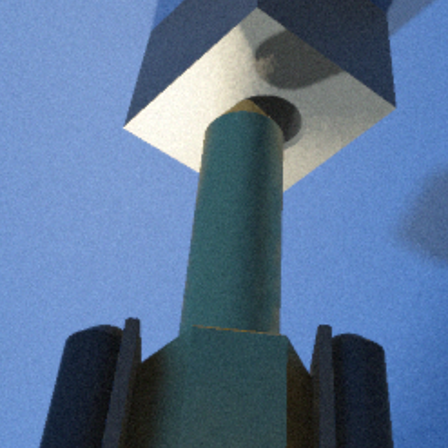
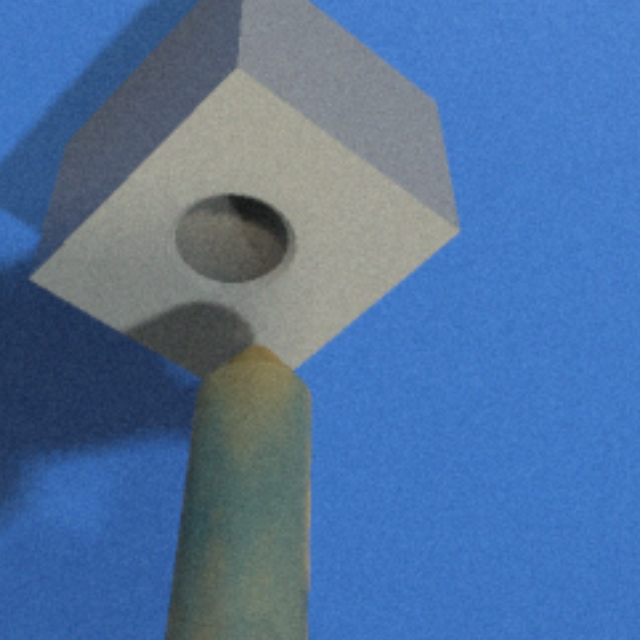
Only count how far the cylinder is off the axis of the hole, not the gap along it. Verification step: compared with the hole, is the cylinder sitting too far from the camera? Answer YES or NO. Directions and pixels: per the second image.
YES
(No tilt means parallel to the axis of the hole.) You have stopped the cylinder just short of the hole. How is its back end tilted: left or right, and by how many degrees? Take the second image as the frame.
Left, 2°
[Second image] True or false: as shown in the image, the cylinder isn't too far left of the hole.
True
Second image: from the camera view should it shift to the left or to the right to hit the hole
to the left
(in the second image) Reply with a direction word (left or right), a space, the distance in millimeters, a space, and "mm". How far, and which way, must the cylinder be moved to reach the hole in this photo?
left 3.7 mm
